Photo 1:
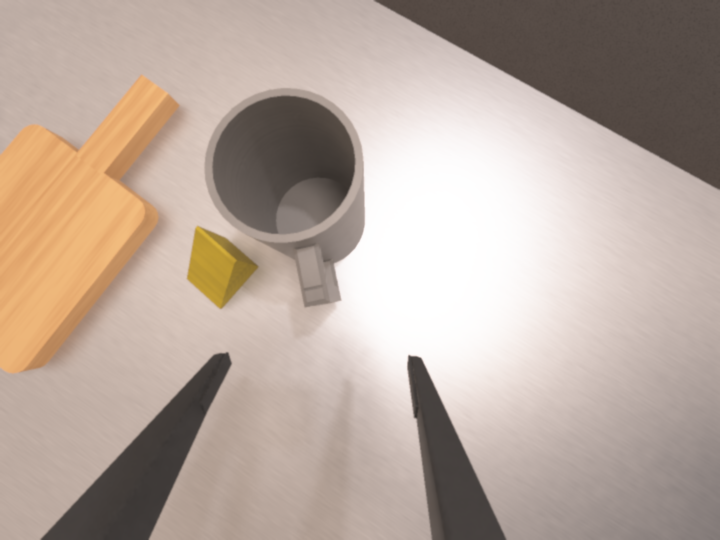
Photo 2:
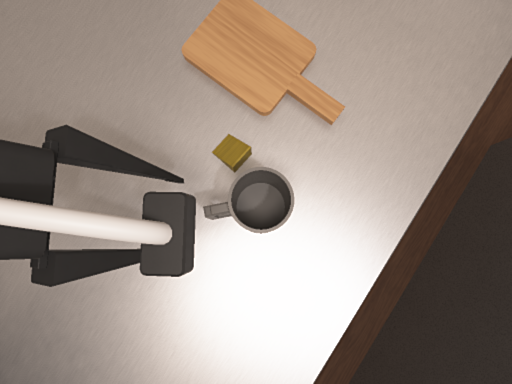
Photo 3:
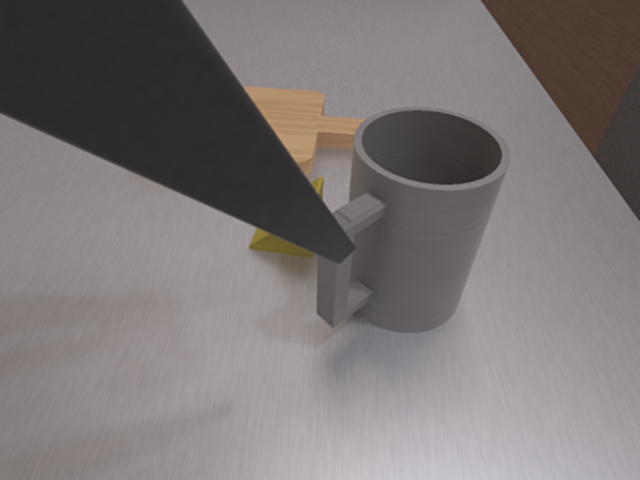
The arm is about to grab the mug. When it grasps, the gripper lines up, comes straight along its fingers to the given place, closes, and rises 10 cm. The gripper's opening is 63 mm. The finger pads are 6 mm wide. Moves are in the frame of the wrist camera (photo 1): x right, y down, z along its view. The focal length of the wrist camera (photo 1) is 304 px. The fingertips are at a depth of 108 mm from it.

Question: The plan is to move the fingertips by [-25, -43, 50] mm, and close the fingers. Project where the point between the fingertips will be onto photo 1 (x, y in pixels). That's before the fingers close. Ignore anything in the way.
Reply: [283, 247]

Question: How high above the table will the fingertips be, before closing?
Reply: 65 mm

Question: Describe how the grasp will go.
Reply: It's held firmly, and lifts cleanly.

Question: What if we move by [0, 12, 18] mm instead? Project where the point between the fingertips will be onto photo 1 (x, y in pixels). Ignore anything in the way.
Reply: [324, 375]

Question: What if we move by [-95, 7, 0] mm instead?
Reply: [49, 378]
